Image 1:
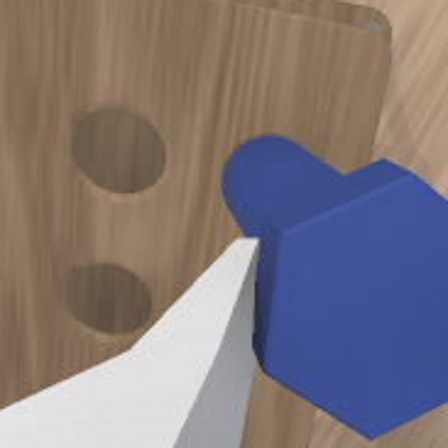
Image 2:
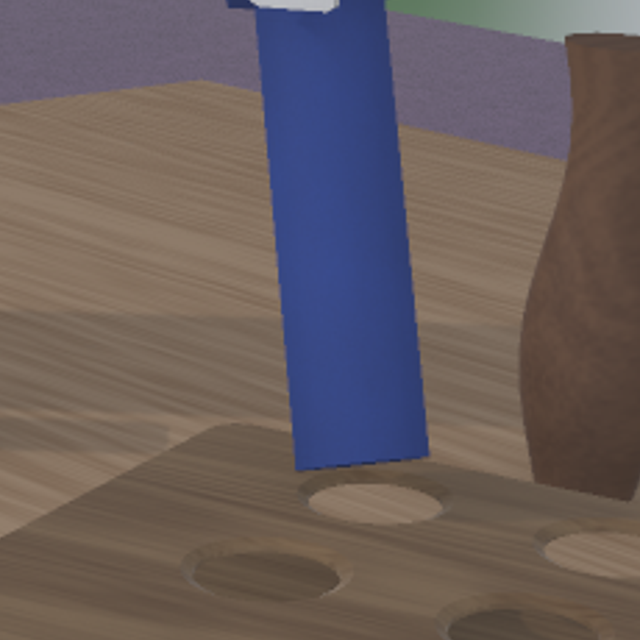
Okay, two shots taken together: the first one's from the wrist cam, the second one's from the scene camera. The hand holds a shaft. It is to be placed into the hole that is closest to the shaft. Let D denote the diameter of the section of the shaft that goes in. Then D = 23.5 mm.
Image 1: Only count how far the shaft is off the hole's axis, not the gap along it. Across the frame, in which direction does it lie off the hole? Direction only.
left
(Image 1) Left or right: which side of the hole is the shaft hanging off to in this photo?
left
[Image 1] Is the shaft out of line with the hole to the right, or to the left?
left
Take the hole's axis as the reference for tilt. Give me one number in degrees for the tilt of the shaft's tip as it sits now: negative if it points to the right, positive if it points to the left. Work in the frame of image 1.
+12.1°
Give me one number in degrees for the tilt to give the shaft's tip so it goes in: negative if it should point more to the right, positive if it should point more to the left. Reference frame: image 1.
-12.1°
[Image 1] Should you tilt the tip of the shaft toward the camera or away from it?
toward
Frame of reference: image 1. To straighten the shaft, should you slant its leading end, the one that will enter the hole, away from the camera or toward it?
toward
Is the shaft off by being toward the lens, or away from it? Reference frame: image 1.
Toward the lens, 2.3 mm.
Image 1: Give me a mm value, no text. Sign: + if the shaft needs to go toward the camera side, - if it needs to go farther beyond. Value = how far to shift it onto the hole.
-2.3
